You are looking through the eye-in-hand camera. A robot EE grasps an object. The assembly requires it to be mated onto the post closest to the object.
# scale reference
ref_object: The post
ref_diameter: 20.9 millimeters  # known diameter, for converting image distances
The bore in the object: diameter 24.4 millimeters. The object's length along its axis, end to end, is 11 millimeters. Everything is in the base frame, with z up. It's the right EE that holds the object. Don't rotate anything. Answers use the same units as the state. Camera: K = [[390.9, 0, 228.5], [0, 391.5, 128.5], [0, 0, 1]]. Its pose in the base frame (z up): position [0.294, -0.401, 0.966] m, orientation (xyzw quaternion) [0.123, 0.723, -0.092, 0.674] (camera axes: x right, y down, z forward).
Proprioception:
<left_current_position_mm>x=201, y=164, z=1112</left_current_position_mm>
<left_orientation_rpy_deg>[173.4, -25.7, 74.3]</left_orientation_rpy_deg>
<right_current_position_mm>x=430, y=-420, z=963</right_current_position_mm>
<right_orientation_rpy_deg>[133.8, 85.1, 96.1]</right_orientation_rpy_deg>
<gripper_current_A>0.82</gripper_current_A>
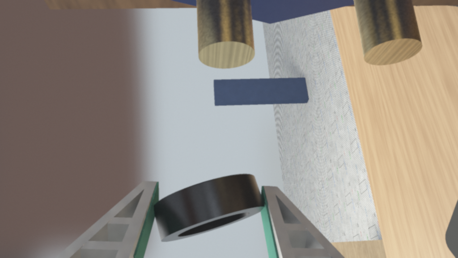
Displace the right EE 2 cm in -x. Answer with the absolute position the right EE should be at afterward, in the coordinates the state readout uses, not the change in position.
x=410, y=-420, z=963

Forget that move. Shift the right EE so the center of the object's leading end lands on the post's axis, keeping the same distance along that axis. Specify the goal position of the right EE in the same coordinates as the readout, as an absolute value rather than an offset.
x=428, y=-420, z=953
